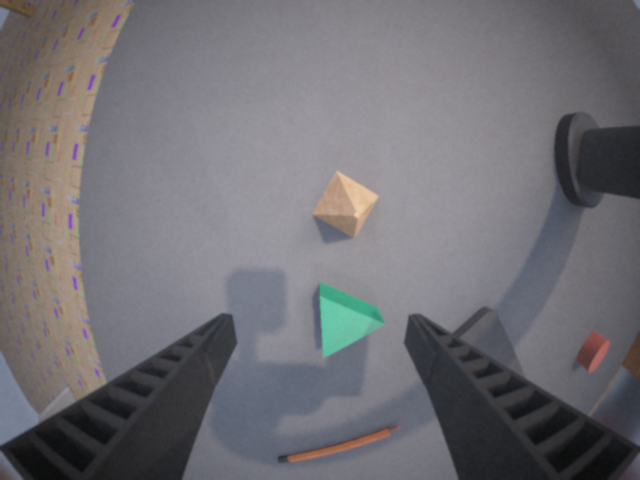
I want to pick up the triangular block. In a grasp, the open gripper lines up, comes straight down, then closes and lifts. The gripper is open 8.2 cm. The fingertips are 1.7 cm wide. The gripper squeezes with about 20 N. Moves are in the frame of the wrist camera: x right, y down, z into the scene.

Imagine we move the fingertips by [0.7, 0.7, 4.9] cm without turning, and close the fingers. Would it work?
Yes.

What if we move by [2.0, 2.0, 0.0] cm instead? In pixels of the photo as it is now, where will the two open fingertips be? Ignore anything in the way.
[278, 368] and [437, 360]

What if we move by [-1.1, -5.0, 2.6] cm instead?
[229, 227] and [374, 227]

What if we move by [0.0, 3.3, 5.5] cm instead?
[263, 345] and [377, 345]

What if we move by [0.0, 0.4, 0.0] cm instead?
[236, 336] and [405, 336]
